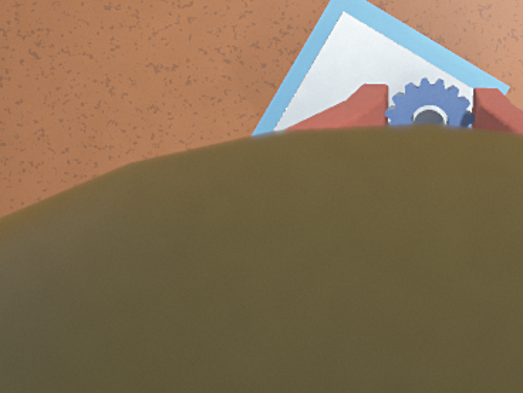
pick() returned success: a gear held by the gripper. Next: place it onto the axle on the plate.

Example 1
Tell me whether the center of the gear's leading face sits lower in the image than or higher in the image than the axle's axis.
higher

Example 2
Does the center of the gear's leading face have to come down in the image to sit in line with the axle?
yes

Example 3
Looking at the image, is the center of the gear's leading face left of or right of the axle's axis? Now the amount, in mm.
right, 0.1 mm
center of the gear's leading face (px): (429, 118)
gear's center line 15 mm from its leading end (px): (429, 123)
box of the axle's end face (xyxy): [413, 109, 444, 140]

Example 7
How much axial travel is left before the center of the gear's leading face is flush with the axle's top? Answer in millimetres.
Can't tell exactly when looking along the axis: about 0 to 14 mm. A look from the side would help.
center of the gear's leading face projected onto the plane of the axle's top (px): (429, 115)
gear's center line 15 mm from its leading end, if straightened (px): (431, 124)
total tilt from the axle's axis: 2°
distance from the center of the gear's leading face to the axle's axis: 3.7 mm
